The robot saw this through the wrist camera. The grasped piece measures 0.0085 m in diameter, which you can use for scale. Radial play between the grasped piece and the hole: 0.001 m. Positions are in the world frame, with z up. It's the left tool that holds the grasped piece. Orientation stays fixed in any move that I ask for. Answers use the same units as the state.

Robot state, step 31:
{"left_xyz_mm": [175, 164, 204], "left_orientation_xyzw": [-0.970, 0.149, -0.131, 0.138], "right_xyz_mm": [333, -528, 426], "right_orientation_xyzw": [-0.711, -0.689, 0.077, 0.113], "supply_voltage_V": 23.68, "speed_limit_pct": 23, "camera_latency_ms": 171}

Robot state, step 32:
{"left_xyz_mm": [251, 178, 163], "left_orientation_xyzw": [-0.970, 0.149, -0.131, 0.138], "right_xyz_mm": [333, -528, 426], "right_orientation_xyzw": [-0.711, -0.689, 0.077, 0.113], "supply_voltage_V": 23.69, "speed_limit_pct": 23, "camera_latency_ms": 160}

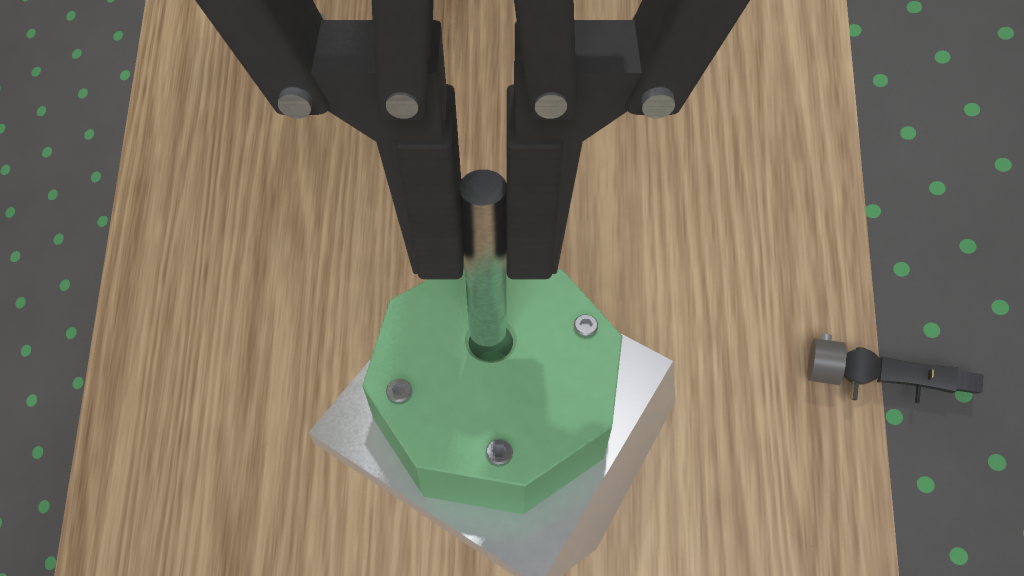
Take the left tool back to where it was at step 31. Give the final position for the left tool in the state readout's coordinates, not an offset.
[175, 164, 204]
